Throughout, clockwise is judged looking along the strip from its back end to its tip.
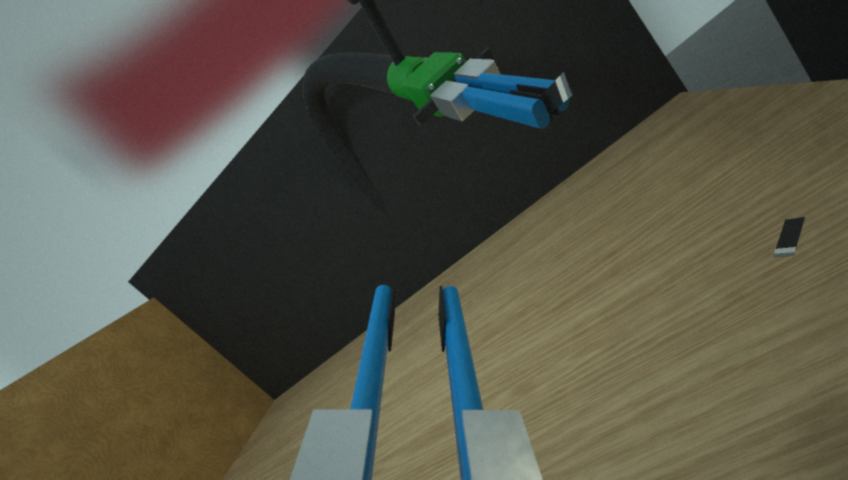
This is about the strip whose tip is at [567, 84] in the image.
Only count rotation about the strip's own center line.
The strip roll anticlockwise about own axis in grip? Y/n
yes

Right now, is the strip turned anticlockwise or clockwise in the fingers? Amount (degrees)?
21° anticlockwise
